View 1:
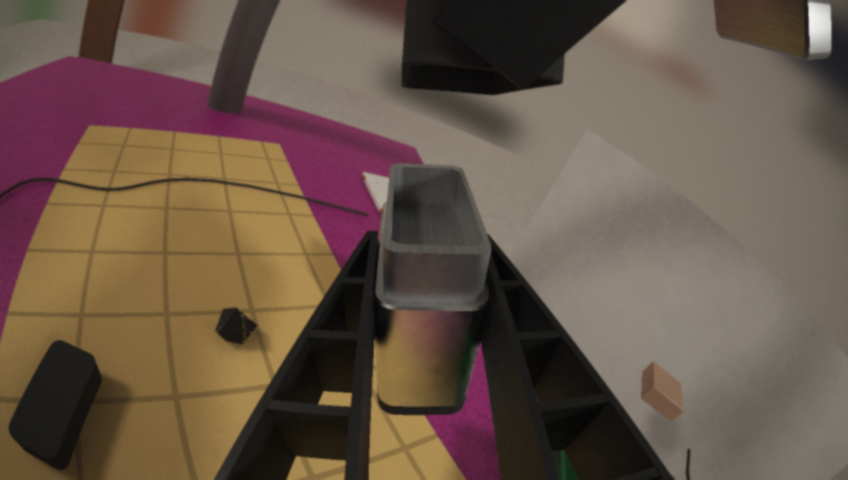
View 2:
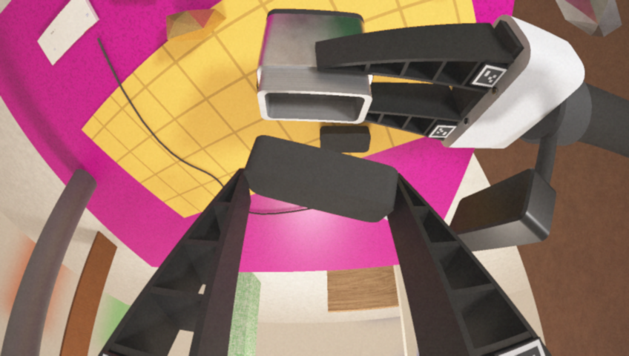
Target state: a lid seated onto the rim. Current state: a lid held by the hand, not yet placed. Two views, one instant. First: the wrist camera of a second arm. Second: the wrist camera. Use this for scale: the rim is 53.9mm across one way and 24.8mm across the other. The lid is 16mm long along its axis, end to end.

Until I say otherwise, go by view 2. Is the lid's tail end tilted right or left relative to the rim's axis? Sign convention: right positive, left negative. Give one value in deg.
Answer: -13

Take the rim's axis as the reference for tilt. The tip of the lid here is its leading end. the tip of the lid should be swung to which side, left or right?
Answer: left

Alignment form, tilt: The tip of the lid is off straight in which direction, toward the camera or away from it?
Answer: The tip is off straight by 2° away from the camera.

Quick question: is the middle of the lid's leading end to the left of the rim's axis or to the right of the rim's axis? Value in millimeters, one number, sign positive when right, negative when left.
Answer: 4.7

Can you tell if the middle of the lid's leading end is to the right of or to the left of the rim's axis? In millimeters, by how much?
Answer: Right, 4.7 mm

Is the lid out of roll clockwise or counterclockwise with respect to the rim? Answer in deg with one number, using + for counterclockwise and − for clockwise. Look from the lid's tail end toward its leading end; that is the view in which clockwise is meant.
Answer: 0

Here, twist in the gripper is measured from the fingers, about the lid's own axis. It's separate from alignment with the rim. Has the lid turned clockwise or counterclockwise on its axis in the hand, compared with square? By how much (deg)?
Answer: 0 degrees

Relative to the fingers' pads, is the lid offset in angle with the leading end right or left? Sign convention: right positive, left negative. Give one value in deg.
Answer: 13

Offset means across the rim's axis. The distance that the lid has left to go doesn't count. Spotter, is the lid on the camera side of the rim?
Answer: Yes

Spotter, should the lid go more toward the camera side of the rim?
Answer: No
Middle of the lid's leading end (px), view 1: (463, 83)
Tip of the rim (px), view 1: (431, 198)
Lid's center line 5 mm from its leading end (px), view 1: (464, 63)
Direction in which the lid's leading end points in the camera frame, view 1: [-0.07, 0.94, 0.33]
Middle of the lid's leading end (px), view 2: (324, 165)
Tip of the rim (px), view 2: (314, 107)
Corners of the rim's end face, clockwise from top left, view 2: (256, 90), (373, 95), (362, 123), (261, 119)
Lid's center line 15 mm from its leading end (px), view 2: (316, 198)
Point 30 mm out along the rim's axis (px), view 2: (313, 163)
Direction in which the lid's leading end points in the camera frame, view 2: [0.23, -0.90, 0.38]
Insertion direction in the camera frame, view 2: [0.00, -0.93, 0.36]
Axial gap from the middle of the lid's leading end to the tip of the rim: 33.1 mm
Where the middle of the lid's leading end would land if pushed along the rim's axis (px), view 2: (323, 102)
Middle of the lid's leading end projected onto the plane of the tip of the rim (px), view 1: (450, 206)

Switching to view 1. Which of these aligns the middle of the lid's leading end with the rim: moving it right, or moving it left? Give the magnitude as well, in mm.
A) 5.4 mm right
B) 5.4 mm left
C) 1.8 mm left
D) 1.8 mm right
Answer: B

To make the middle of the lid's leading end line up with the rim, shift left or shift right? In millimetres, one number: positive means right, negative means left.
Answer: -5.4
